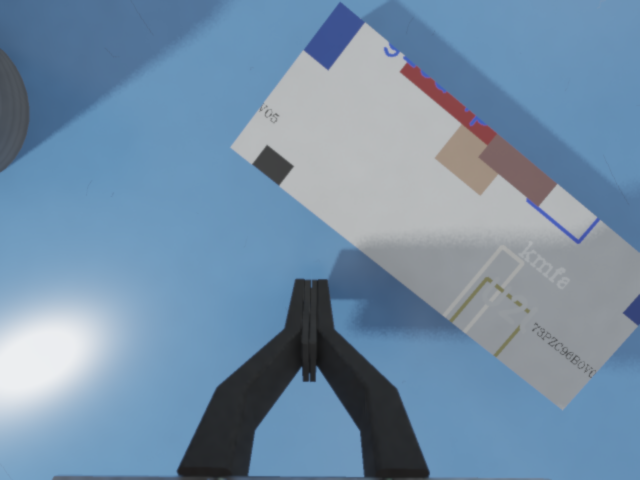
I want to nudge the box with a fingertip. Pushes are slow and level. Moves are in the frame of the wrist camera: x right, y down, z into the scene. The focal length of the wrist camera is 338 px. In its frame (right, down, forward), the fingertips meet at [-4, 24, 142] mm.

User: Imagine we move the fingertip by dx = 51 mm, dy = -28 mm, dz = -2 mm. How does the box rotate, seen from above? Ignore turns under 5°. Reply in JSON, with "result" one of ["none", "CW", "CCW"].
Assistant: {"result": "none"}

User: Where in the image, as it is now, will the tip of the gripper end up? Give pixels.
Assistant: [434, 232]
